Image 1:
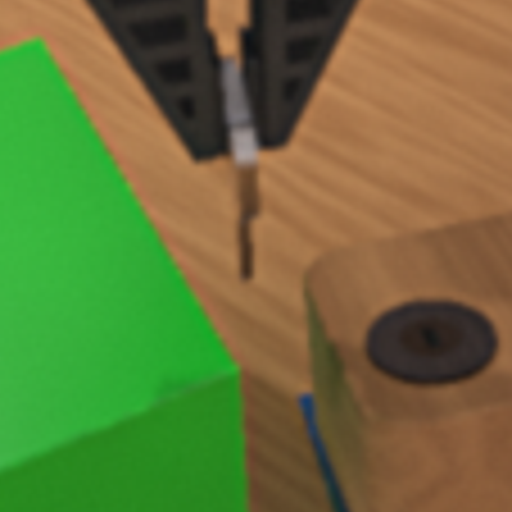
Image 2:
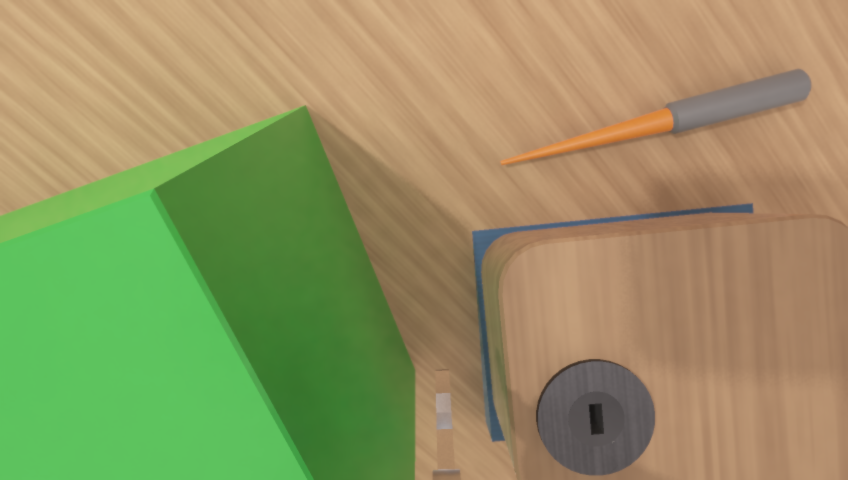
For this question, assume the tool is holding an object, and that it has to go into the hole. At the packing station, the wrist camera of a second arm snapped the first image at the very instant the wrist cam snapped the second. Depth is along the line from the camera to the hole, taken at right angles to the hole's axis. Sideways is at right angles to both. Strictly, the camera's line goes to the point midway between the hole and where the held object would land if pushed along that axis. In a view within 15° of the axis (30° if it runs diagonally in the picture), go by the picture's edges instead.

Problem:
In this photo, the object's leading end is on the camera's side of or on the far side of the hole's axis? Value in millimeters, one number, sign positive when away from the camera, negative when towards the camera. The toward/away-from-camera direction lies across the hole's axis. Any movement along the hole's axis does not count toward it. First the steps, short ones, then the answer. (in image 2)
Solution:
Image 2: tip at x=442, y=373, hole at x=596, y=418
Image 1: tip at x=245, y=274, hole at x=430, y=337
Let g be the gap along the axis, d the offset away from image 2's camera, and s the offset to the right in image 2
s ≈ -26.1 mm
In image 2 it looks -24.0 mm out along the axis: 0.47 g + 0.86 d + 0.19 s = -24.0
In image 1 it looks 13.8 mm out along the axis: 0.79 g - 0.48 d + 0.37 s = 13.8
Solving: g = 12.2 mm, d = -28.8 mm
Answer: -28.8
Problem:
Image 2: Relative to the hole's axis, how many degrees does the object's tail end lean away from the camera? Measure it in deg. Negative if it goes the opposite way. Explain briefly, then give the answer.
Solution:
Tip at x=442, y=373
20 mm back along its center line: x=445, y=449
If it were straight, that would be at x=444, y=411
The difference has a component of 38.1 px away from the camera
At about 5.76 px/mm, that's 38.1 / 5.76 = 6.6 mm
Its tail end leans asin(6.6 / 20) = 19° that way, so its tip points towards the camera
Answer: 19
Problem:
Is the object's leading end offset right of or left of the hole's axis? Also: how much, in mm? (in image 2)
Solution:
26.1 mm left
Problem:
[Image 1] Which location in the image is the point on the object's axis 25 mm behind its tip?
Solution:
x=240, y=201
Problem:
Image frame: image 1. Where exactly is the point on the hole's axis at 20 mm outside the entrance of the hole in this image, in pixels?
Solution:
x=429, y=257
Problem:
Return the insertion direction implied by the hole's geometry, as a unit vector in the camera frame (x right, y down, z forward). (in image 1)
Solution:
[0.11, 0.80, 0.59]
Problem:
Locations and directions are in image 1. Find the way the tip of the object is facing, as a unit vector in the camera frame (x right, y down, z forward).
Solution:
[0.06, 0.53, 0.84]
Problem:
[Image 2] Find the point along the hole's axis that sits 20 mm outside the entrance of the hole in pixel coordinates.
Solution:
x=629, y=461
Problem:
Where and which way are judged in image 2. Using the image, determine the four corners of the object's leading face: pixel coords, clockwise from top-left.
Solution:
x=435, y=369, x=448, y=369, x=448, y=377, x=435, y=377
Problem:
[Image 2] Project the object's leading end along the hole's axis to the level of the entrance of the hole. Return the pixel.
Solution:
x=441, y=356
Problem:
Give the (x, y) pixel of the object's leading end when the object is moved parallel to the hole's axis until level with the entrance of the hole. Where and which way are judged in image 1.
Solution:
x=251, y=321
